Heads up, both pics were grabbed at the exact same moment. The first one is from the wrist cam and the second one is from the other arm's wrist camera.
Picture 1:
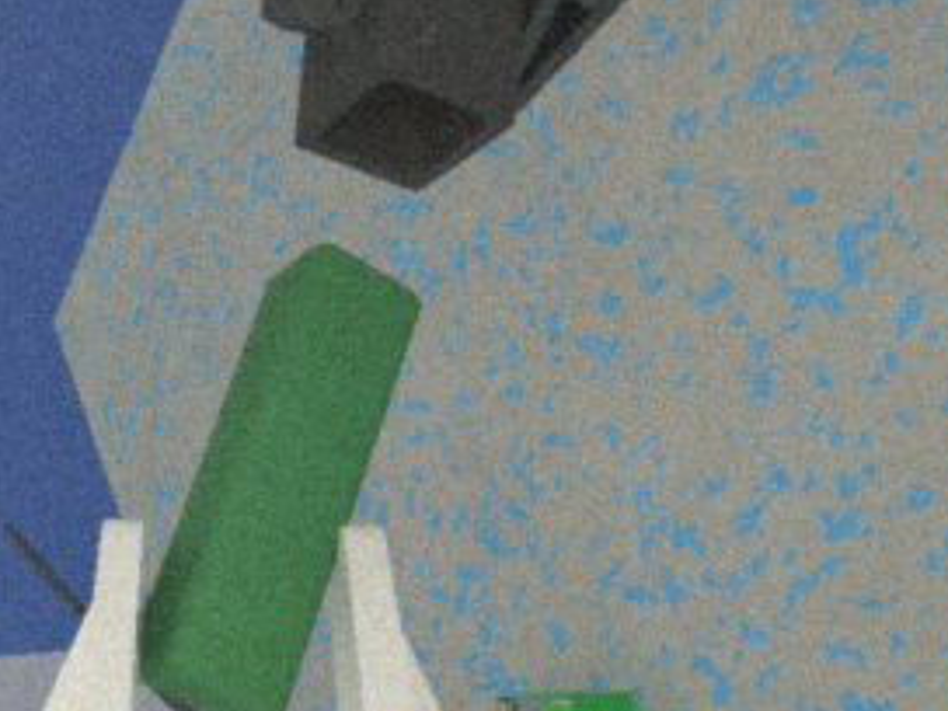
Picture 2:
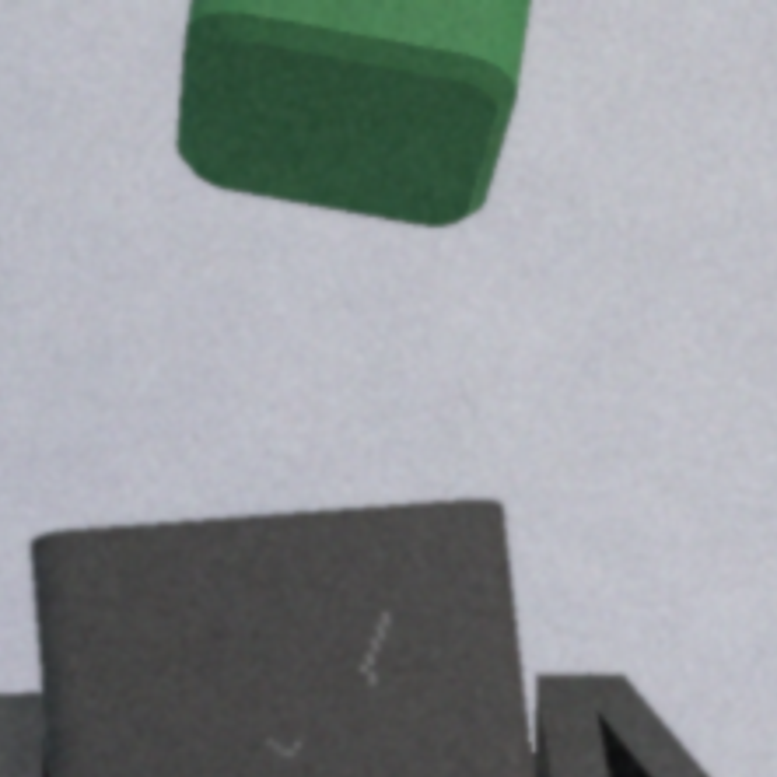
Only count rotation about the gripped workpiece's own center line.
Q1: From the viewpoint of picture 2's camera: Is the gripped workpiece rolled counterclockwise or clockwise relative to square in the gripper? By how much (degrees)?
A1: Counterclockwise, 24 degrees
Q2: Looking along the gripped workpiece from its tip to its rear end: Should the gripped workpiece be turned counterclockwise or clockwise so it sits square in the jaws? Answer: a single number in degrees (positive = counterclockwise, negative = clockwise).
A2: -24
